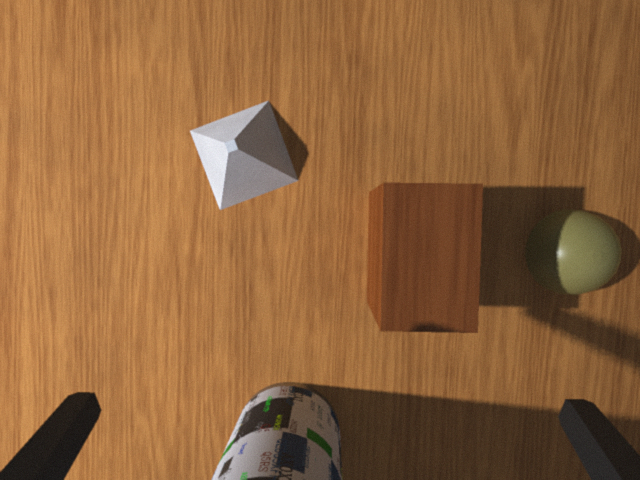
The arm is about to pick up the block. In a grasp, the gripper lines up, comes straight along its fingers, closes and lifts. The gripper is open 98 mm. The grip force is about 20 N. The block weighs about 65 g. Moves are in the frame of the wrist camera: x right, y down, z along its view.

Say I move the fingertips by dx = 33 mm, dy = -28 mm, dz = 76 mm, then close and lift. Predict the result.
It's held firmly, and lifts cleanly.

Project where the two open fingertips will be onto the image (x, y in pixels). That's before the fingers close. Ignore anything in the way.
(284, 256) and (529, 258)

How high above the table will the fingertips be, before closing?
41 mm

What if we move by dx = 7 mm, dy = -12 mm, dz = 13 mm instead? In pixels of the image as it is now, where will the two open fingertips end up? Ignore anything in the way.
(156, 332) and (560, 336)

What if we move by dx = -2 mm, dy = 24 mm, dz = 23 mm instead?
(138, 456) and (502, 462)
